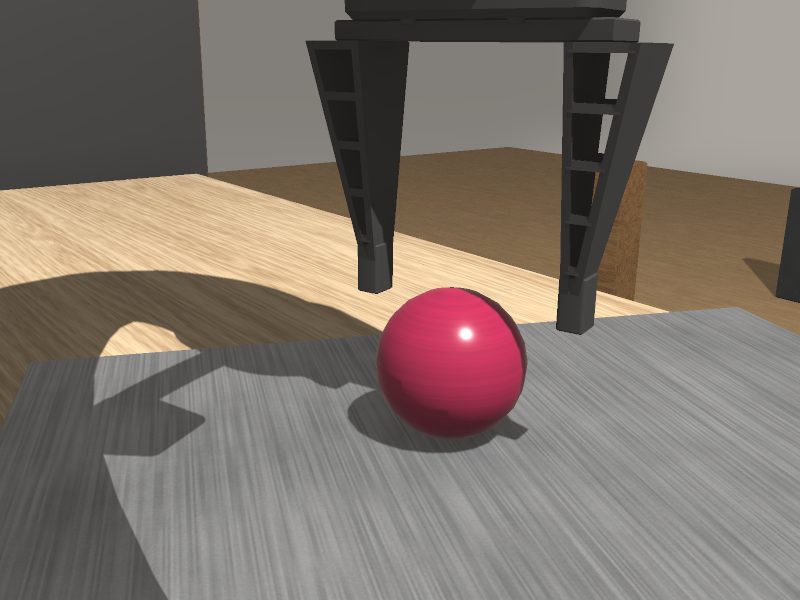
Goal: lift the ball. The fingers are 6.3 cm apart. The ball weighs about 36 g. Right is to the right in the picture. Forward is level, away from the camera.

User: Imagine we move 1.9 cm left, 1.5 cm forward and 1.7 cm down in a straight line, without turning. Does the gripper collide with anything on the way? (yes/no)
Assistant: yes
